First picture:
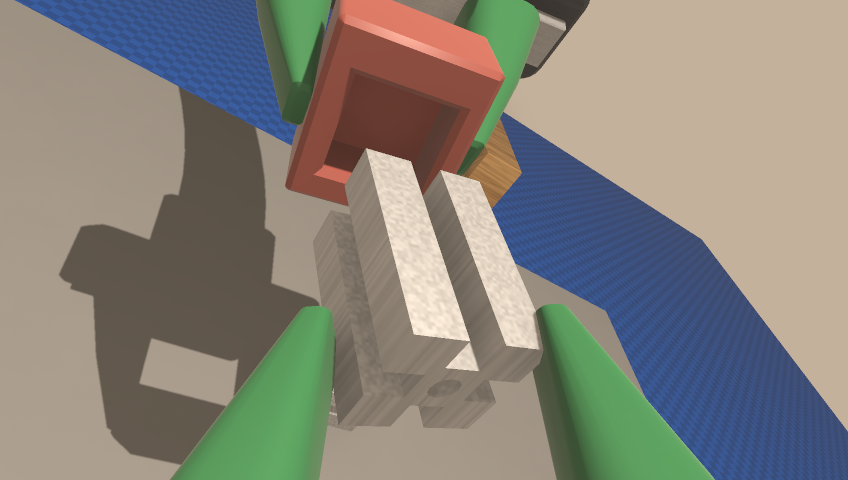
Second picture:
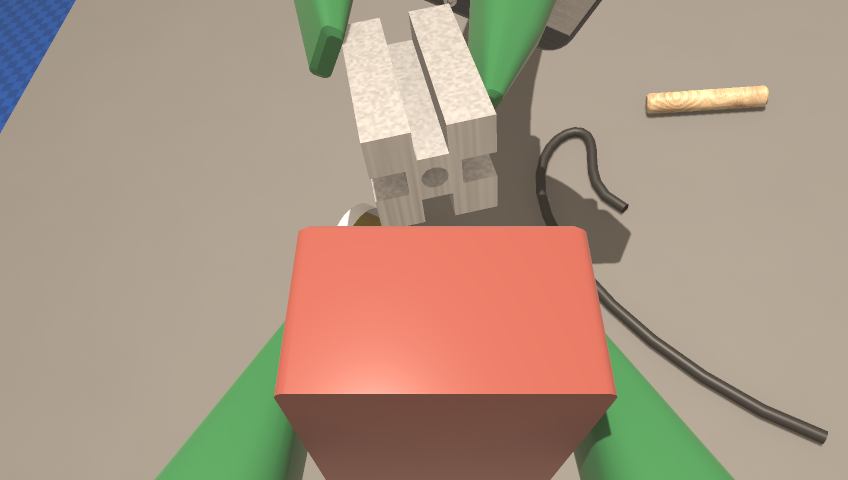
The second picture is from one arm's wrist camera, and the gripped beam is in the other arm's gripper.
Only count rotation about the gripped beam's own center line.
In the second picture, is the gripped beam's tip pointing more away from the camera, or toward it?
toward
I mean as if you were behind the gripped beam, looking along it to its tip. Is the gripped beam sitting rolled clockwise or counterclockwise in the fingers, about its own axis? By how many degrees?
clockwise, 30°
